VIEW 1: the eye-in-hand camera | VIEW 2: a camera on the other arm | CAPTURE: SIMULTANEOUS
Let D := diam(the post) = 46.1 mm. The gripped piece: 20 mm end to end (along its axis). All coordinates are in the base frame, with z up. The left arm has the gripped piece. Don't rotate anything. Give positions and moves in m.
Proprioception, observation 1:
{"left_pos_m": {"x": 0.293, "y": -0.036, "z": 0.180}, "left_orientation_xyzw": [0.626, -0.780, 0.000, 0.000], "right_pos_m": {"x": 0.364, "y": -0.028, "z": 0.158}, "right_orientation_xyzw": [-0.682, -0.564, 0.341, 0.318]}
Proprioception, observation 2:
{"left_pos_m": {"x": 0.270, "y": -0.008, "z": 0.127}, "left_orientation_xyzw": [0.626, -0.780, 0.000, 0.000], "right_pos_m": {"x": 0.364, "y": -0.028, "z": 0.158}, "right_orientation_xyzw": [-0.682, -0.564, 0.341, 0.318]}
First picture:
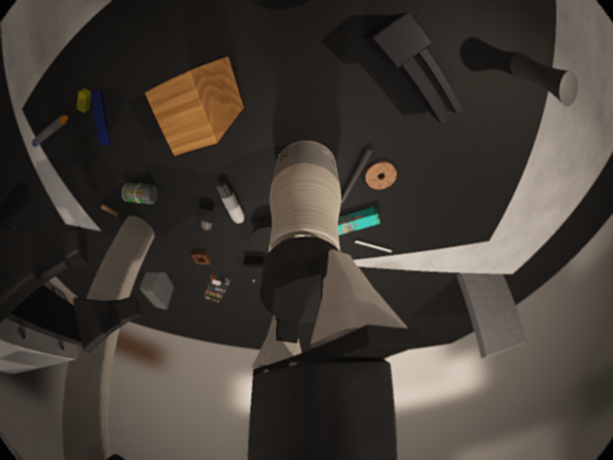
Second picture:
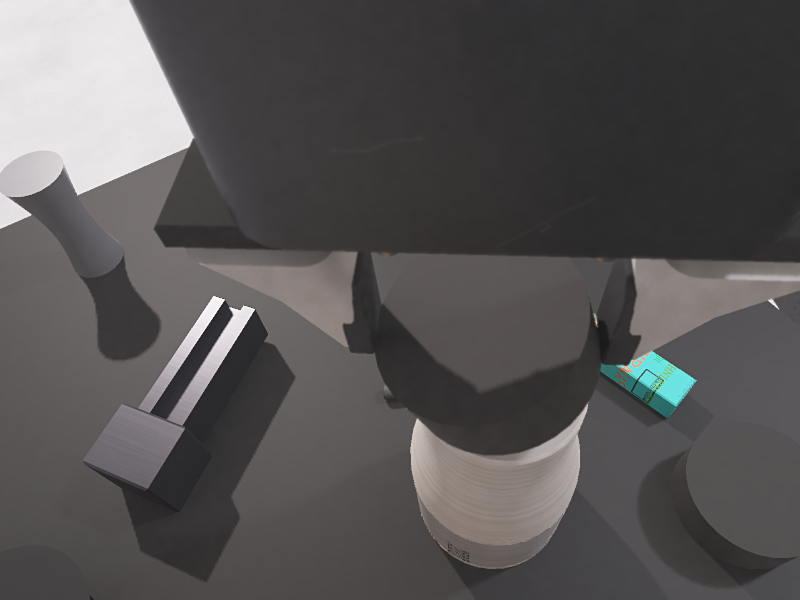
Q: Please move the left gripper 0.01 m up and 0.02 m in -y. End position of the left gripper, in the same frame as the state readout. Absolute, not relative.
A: {"x": 0.270, "y": -0.028, "z": 0.137}

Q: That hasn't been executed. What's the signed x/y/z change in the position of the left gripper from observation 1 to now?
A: {"x": -0.023, "y": 0.028, "z": -0.053}

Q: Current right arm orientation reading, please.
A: [-0.682, -0.564, 0.341, 0.318]
